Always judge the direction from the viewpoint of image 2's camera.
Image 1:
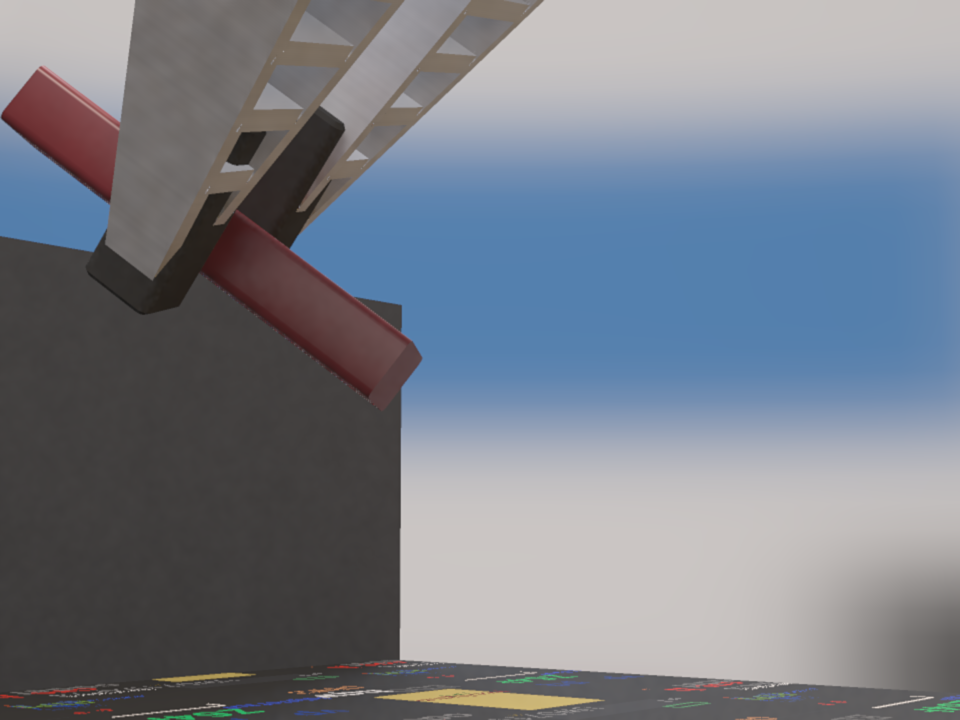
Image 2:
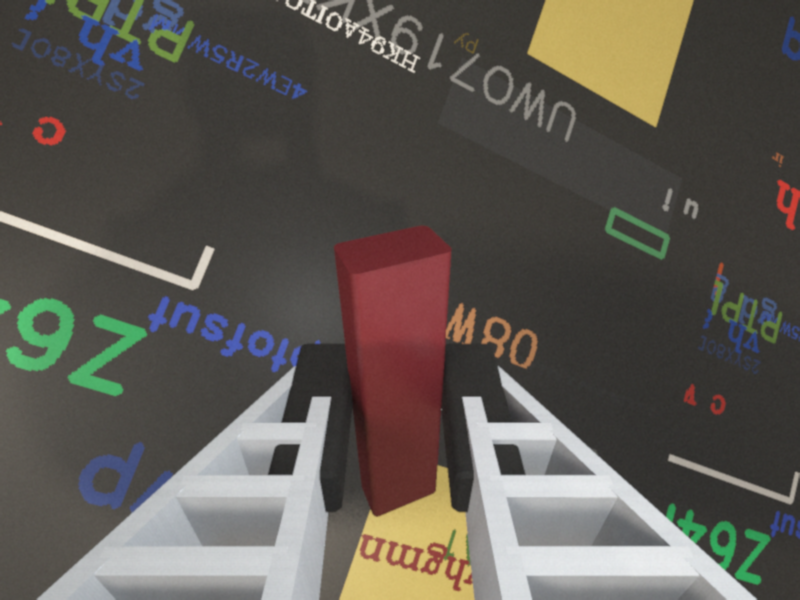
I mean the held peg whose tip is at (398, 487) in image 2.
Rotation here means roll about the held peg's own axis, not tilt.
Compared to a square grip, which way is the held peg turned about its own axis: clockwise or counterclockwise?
Counterclockwise
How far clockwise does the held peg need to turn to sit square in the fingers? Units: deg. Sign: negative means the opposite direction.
+23.0
